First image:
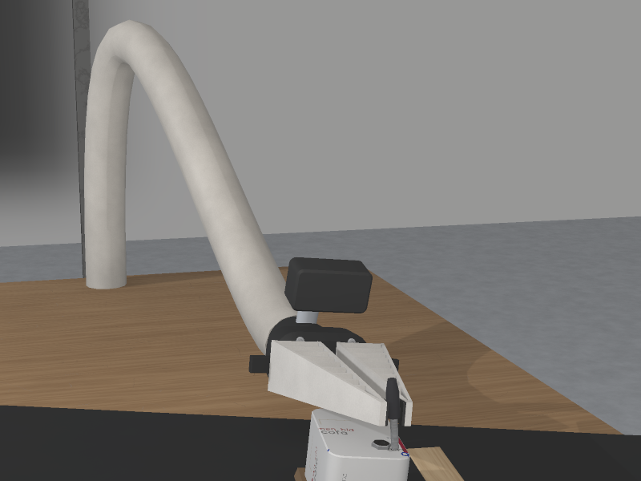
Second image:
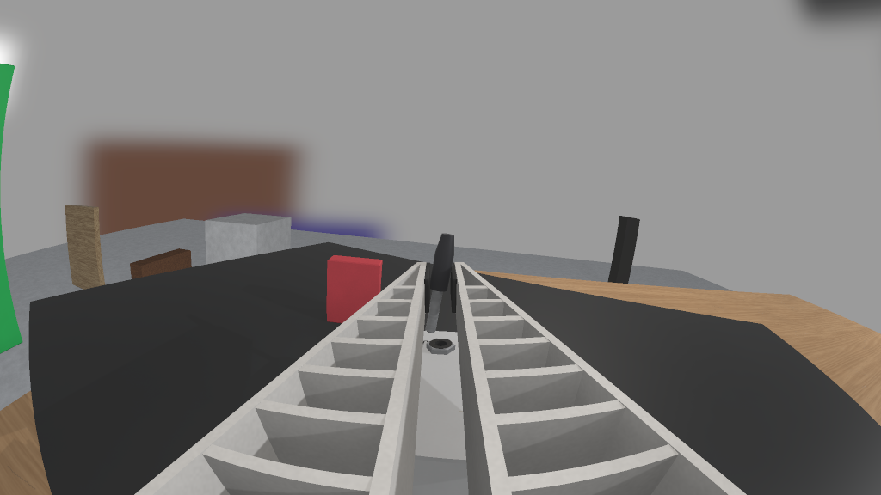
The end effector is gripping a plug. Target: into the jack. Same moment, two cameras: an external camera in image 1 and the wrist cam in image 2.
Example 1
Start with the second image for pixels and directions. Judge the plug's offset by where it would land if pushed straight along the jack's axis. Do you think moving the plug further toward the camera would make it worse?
No
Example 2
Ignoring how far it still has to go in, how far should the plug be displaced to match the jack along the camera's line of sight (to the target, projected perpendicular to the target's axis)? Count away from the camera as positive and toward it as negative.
-9.9 mm
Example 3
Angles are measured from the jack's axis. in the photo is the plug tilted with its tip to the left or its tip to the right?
left
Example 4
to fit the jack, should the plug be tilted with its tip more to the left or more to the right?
right
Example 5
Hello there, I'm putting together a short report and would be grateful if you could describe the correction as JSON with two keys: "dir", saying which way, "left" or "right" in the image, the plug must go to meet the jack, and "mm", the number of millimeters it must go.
{"dir": "right", "mm": 4.0}
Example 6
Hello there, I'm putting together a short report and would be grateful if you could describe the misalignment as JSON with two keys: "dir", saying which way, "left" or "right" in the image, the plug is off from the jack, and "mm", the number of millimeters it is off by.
{"dir": "left", "mm": 4.0}
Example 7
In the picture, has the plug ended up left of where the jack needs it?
Yes
